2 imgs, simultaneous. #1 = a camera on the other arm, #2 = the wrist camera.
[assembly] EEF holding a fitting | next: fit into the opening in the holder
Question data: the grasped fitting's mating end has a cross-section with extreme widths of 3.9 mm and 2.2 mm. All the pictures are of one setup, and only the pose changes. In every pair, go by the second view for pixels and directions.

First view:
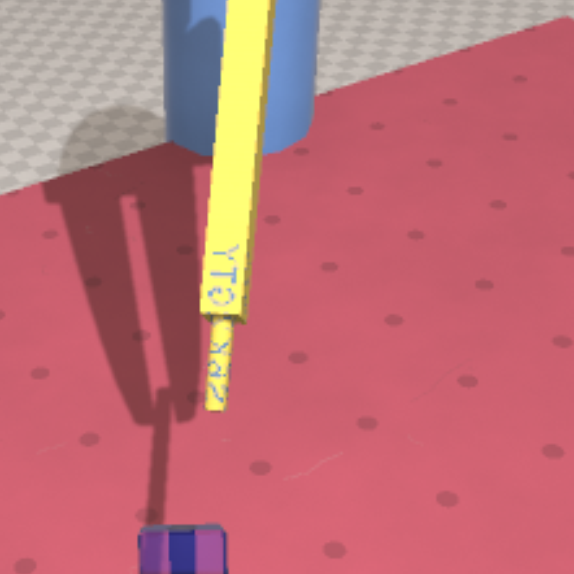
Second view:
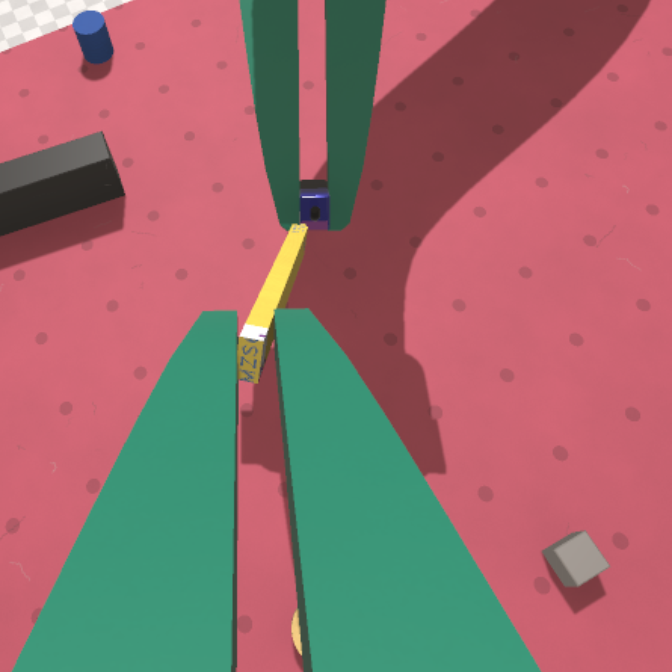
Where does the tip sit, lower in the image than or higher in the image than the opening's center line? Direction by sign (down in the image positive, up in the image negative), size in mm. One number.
+1.7
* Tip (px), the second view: (302, 229)
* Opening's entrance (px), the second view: (315, 213)

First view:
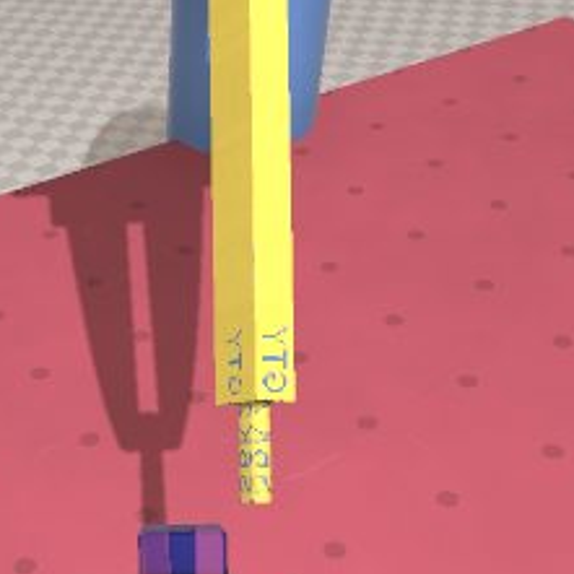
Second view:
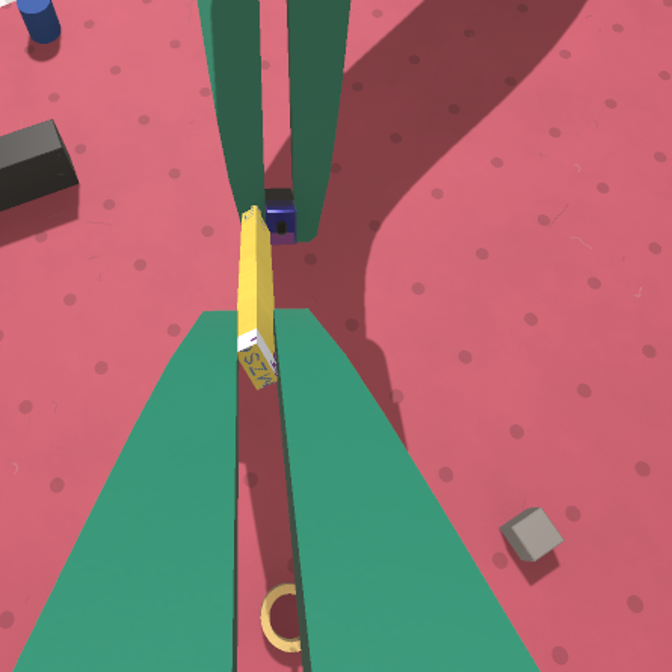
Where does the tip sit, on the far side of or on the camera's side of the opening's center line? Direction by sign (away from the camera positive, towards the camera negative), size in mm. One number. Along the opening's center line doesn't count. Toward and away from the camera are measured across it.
-6.7
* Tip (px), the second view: (256, 211)
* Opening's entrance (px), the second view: (281, 228)

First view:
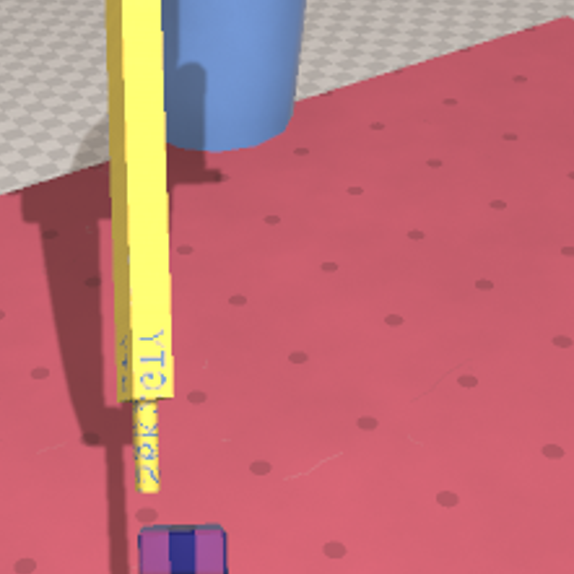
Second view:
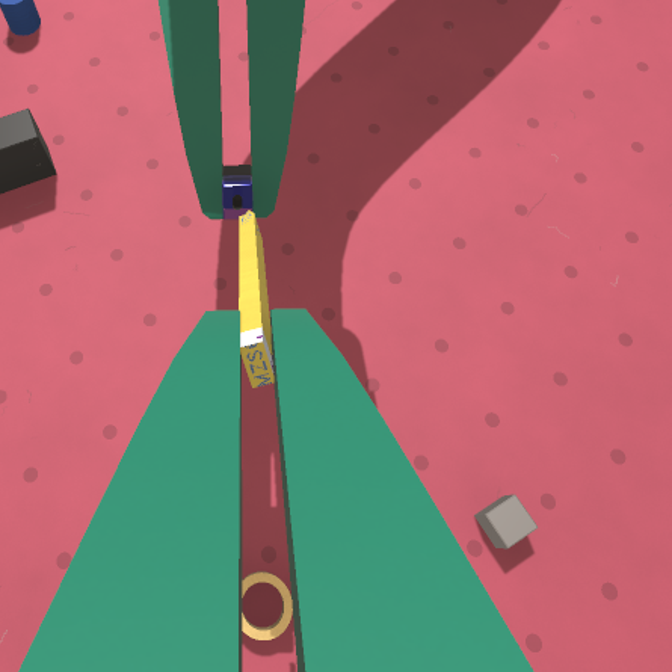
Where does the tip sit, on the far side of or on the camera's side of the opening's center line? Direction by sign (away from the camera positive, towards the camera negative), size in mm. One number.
+3.3
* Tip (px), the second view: (250, 217)
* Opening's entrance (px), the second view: (237, 202)

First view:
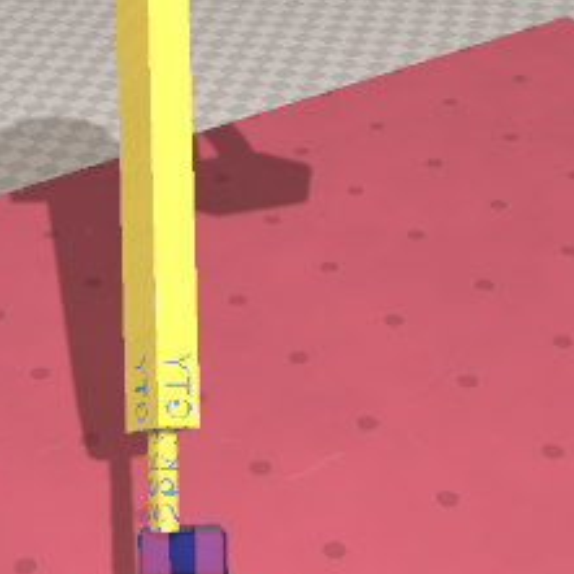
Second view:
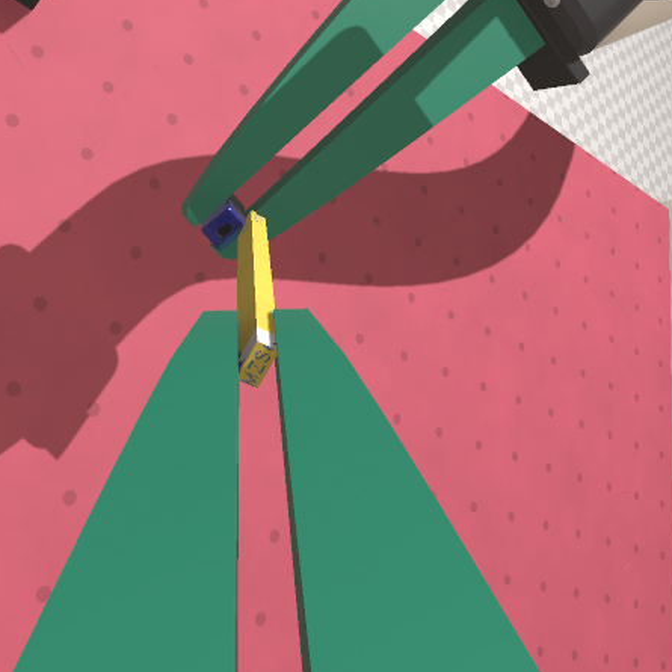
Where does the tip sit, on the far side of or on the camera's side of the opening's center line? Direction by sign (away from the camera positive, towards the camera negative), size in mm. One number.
-3.3
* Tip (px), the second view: (251, 216)
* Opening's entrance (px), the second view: (224, 230)

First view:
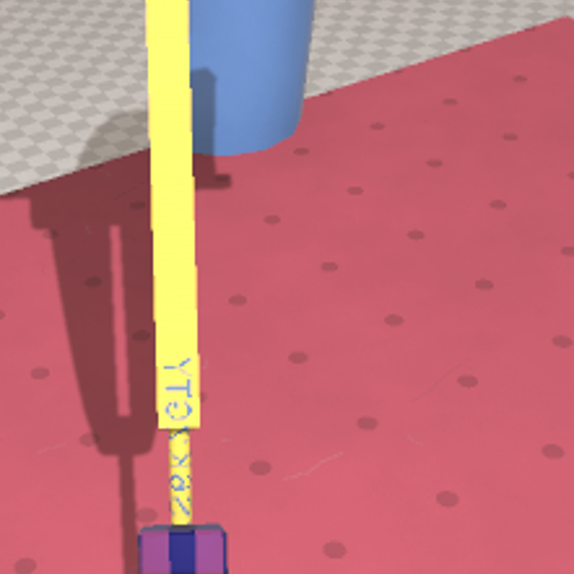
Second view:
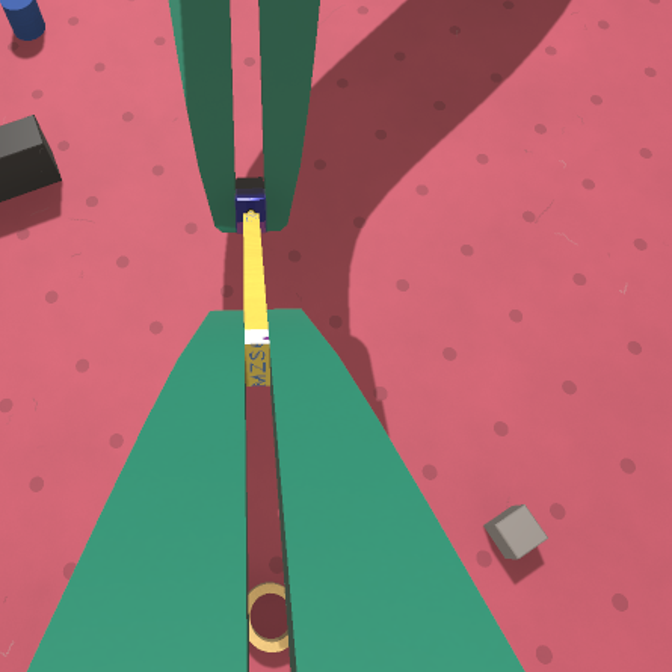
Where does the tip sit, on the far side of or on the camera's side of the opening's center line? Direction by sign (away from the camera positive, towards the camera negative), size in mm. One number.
0.0
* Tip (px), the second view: (251, 216)
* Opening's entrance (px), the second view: (251, 216)

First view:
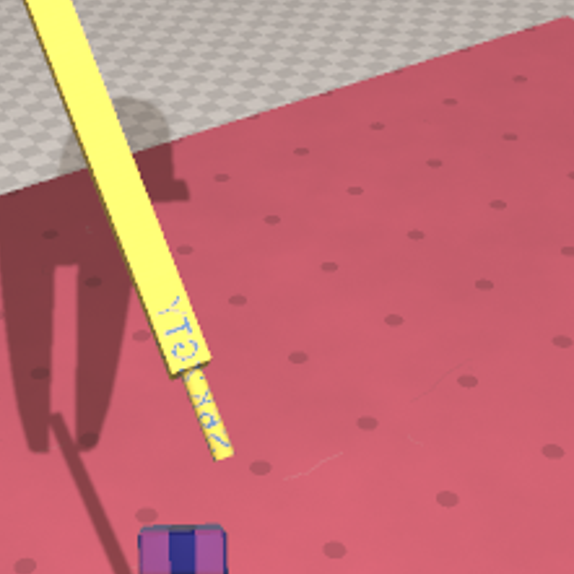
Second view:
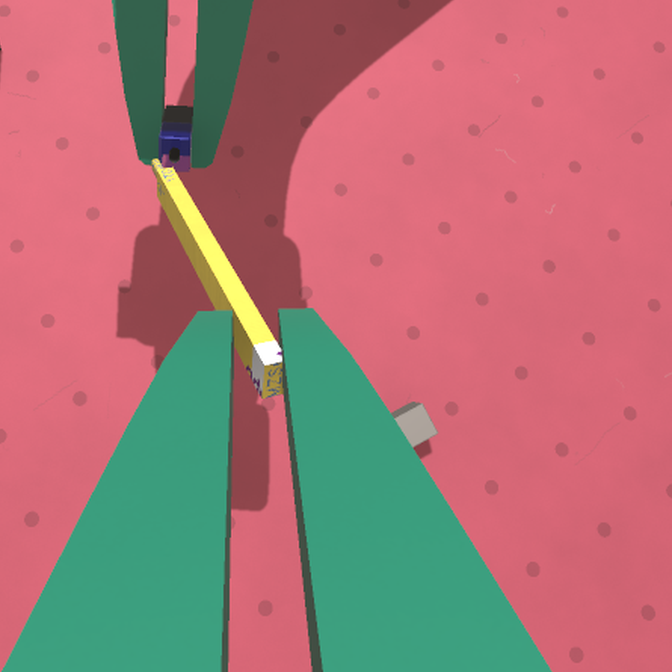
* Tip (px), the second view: (155, 165)
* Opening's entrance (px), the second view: (174, 155)
